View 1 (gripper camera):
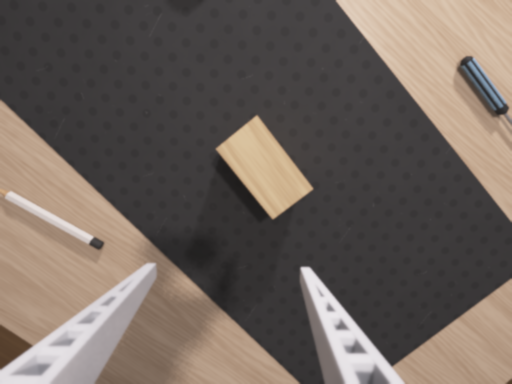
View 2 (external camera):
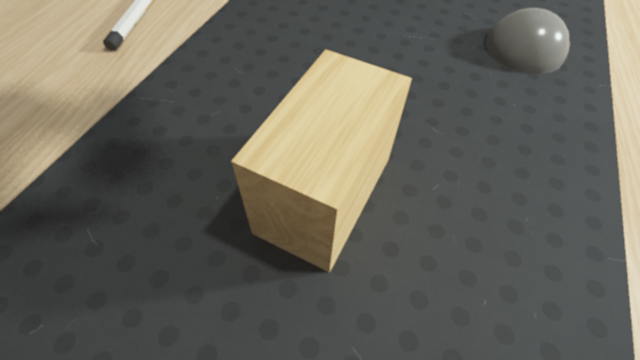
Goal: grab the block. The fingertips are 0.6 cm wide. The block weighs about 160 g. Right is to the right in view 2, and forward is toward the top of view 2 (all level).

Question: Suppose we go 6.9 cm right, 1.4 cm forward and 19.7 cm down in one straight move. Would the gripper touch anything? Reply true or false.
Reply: false
